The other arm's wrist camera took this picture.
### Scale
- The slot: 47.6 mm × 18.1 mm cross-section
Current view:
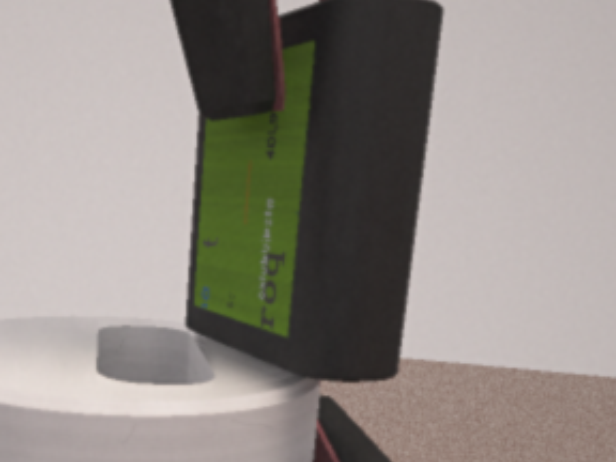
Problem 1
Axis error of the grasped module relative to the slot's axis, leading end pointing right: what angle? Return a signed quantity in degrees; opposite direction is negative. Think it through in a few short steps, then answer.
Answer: Leading end at (278, 348)
30 mm back along its center line: (295, 160)
If it were straight, that would be at (295, 160)
The difference has a component of 0.0 px right
At about 6.51 px/mm, that's 0.0 / 6.51 = 0.0 mm
Its rear end leans asin(0.0 / 30) = 0° that way
Final answer: 0
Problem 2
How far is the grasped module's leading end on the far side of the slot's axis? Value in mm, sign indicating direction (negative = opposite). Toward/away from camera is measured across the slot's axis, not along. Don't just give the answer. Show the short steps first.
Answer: Leading end at (278, 348), slot at (149, 350)
Gap along the axis ≈ 2.6 mm
Pushed straight in, it lands at (276, 363)
Its miss has a component of 4.3 px toward the camera
Scale that way ≈ 1.22 px/mm
Offset = 4.3 / 1.22 = 3.5 mm
Final answer: -3.5
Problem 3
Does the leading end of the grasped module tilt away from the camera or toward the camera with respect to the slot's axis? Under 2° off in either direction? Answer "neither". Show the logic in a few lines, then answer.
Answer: If it were straight, the grasped module would be seen about 79° from end-on
It's seen about 79° from end-on
Its rear end leans 79 - 79 = 0°
Final answer: neither
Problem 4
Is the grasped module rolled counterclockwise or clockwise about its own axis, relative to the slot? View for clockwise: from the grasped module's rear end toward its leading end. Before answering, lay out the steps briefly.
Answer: Across its leading end, its midline runs from (236, 349) to (318, 346)
Matched to the slot, that would run from (230, 346) to (325, 350)
So it's rolled about 20° counterclockwise
Final answer: Counterclockwise
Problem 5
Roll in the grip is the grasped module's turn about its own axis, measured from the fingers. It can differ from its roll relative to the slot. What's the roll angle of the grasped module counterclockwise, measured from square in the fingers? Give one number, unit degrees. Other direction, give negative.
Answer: -7
